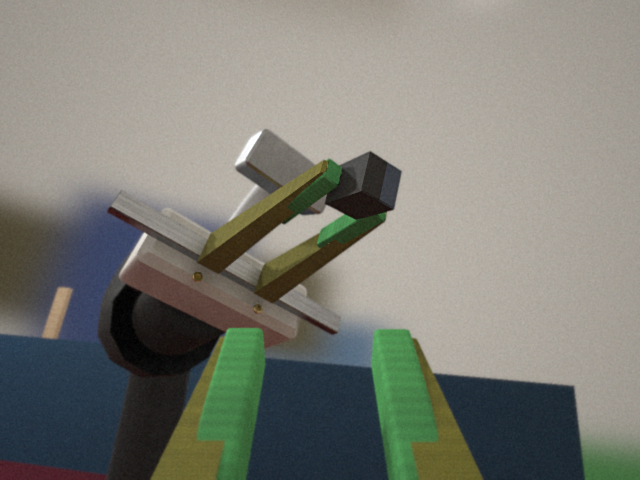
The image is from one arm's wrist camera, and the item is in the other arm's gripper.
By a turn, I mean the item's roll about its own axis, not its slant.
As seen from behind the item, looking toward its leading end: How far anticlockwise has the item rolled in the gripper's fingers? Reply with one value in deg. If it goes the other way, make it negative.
-9
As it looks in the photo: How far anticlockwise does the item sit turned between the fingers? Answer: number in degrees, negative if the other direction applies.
9
